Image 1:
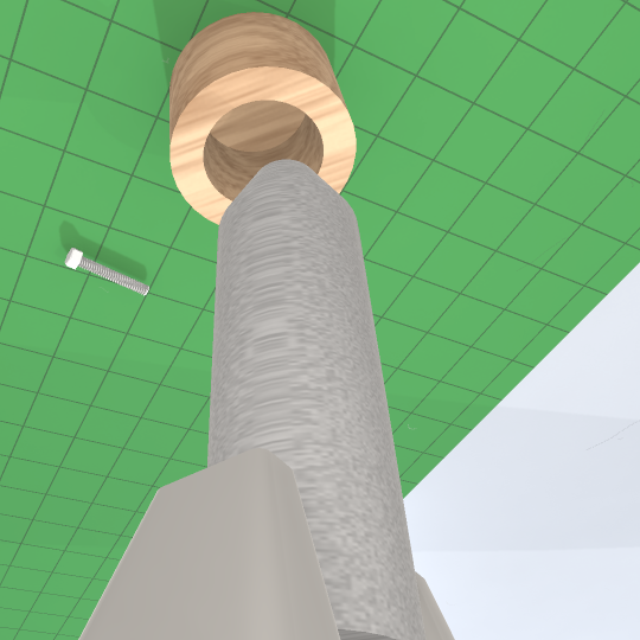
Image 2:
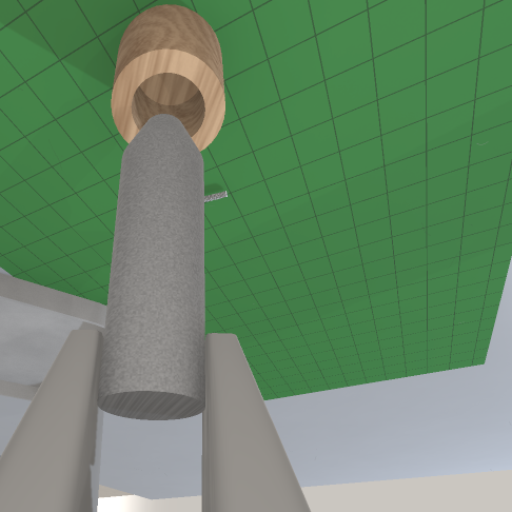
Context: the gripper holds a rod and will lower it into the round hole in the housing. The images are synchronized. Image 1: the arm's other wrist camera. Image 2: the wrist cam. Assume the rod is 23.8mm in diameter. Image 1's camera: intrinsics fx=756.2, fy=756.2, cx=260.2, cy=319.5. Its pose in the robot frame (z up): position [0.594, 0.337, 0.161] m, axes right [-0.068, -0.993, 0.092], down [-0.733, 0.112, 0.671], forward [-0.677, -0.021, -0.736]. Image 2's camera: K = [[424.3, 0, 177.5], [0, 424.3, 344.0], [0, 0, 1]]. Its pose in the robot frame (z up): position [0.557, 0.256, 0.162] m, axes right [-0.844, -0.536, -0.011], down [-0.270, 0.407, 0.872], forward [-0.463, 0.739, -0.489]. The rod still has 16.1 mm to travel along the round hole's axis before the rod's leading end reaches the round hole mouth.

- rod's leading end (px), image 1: (285, 187)
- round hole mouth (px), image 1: (263, 156)
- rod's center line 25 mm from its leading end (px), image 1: (290, 279)
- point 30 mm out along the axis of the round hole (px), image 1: (280, 246)
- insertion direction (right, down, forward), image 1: [-0.09, -0.67, 0.74]
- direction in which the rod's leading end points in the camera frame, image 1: [-0.01, -0.71, 0.71]
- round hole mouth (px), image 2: (168, 111)
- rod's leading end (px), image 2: (164, 131)
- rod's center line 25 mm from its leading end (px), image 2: (161, 195)
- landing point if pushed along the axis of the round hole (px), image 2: (165, 100)
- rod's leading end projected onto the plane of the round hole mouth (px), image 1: (276, 143)
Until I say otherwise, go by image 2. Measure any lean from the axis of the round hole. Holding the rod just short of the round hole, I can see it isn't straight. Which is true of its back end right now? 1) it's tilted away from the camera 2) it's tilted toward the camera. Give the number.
1
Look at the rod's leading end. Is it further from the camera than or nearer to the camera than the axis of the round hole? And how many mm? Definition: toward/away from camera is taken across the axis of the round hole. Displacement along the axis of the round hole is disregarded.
3.5 mm nearer
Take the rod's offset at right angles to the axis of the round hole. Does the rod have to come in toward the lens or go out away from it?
out
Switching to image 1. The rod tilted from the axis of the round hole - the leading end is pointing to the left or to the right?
right
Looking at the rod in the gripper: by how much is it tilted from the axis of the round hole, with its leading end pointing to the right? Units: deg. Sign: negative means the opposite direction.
5
